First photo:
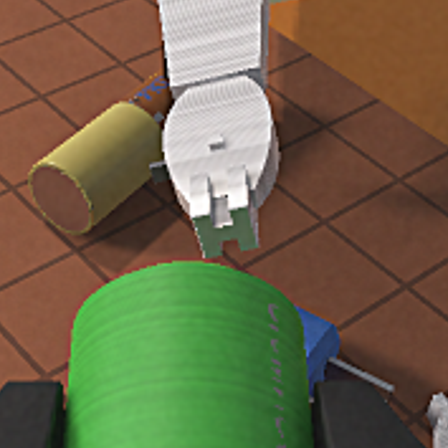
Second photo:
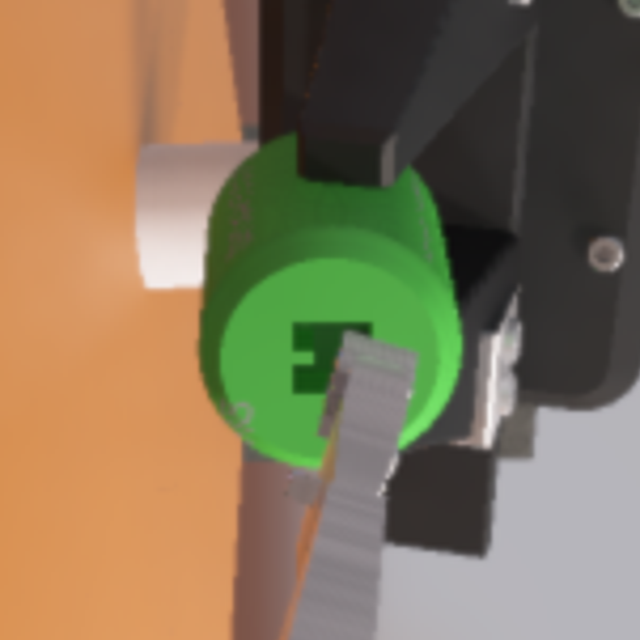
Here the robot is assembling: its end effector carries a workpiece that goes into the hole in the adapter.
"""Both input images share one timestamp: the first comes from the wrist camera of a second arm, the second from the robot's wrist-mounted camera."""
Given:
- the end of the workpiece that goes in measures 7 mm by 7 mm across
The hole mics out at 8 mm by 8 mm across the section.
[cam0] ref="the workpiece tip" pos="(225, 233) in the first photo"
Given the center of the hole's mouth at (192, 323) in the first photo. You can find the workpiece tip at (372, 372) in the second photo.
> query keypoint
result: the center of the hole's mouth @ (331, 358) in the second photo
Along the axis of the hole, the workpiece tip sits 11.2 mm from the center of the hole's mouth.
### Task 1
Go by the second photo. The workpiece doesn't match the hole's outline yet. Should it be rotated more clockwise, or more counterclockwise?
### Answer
It should be rotated more counterclockwise.
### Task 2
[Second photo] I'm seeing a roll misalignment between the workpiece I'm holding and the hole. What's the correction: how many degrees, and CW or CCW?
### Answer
15° CCW
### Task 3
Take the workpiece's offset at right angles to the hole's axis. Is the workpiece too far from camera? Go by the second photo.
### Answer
No
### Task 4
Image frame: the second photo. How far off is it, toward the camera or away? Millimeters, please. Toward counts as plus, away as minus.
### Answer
+3.6 mm
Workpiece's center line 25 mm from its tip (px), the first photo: (219, 118)
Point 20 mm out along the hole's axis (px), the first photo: (192, 200)
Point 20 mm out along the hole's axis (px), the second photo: (337, 455)
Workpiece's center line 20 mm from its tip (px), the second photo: (350, 479)
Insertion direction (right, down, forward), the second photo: [-0.01, -0.60, 0.80]
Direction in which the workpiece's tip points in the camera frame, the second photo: [0.13, -0.60, 0.79]
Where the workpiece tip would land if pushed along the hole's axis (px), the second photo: (366, 321)
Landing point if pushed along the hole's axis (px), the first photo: (227, 305)
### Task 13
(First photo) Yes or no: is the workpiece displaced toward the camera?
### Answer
Yes
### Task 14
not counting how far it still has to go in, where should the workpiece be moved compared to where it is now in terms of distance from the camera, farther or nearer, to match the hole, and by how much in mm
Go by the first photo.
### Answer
farther, 3.3 mm
